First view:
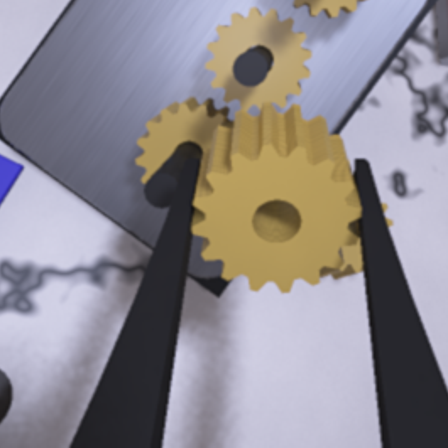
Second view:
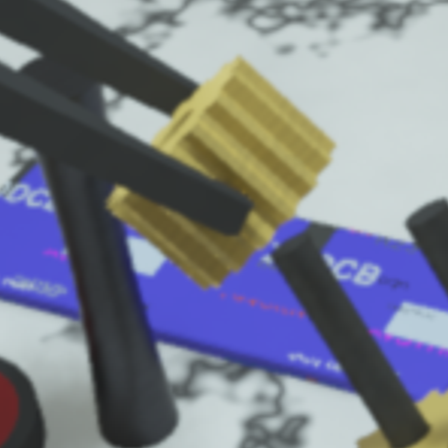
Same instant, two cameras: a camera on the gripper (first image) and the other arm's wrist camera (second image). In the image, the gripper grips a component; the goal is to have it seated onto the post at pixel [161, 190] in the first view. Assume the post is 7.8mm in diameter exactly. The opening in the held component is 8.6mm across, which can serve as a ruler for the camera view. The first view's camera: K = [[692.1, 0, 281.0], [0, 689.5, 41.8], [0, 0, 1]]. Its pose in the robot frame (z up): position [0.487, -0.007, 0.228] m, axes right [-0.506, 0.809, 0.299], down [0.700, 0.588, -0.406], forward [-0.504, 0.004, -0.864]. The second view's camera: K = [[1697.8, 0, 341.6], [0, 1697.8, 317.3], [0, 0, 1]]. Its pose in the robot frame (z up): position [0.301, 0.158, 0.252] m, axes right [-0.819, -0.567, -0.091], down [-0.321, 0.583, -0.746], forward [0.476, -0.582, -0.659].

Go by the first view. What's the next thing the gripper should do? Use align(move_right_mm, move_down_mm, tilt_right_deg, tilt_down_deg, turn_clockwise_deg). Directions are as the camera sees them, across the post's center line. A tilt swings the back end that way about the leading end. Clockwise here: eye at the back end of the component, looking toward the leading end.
align(-25.2, 7.2, -2, -16, 0)
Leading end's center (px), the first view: (275, 170)
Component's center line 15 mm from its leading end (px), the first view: (276, 209)
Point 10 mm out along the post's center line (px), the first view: (152, 202)
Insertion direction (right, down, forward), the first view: [0.01, -0.02, 1.00]
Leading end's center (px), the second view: (268, 215)
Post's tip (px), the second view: (289, 244)
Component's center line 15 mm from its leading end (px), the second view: (193, 148)
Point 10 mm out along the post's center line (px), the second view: (257, 195)
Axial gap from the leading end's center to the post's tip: 12.6 mm
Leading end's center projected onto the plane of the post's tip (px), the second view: (311, 283)
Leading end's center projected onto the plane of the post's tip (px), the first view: (276, 158)
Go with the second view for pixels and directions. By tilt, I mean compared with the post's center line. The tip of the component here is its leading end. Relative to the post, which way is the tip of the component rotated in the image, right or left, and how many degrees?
Right, 16 degrees
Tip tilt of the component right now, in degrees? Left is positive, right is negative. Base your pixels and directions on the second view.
-16°
